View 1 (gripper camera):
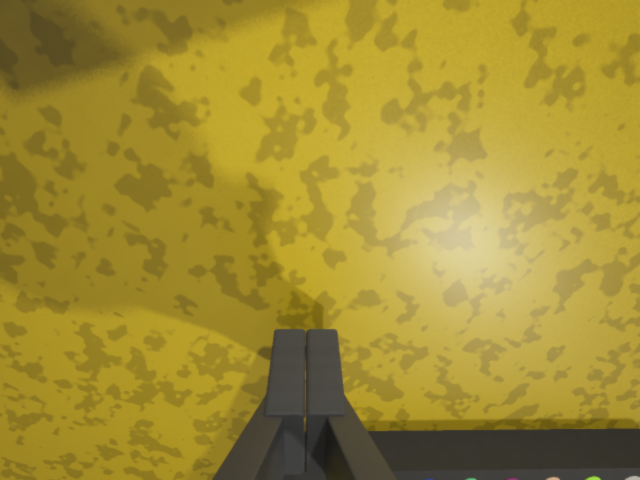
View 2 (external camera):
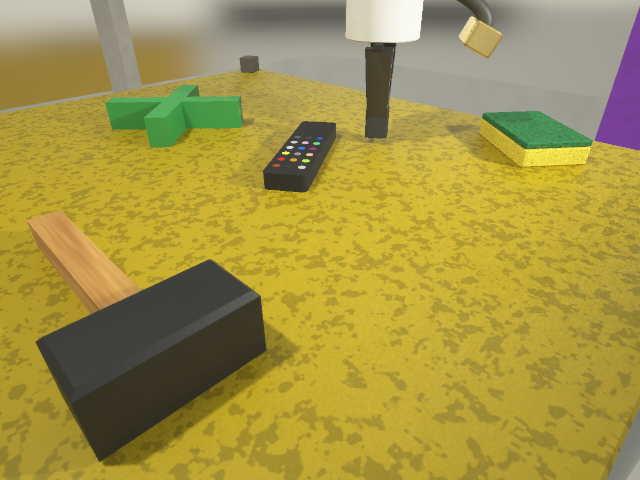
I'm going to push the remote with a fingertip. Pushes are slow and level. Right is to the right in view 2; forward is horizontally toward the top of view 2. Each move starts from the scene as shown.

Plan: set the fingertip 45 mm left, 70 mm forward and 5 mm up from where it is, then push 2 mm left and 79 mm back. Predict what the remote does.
It slides, and turns clockwise by about 5° (seen from above).

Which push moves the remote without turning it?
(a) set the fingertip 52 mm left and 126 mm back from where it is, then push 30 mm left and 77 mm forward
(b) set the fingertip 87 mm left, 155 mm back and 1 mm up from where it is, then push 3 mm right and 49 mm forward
(b)

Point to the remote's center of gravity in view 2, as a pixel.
[304, 151]

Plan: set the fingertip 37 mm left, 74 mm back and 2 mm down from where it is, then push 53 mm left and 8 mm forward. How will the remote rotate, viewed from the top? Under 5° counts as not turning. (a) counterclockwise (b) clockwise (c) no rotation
b

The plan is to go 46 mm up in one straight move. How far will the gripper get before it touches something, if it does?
All the way

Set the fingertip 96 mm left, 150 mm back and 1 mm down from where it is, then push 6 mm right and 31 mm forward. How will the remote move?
It slides along with almost no turn.

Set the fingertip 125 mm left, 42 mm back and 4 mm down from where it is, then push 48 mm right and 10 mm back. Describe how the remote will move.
It slides along with almost no turn.

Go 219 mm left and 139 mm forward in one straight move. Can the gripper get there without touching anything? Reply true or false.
false

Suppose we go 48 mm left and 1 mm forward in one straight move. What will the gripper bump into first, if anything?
The remote

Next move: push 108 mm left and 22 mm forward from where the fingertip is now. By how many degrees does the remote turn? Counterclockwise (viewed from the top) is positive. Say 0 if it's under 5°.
40

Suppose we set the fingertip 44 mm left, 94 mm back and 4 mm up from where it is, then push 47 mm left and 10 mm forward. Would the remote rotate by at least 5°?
Yes

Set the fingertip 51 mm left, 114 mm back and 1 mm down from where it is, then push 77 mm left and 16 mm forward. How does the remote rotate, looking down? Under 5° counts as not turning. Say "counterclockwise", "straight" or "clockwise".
clockwise

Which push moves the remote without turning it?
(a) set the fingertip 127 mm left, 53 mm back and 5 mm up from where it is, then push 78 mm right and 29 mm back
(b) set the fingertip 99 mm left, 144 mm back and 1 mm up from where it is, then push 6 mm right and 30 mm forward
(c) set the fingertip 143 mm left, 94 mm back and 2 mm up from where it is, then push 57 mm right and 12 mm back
(b)

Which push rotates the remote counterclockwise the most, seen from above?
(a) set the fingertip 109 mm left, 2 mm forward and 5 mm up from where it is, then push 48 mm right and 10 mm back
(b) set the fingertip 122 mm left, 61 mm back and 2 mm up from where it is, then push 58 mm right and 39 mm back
(b)
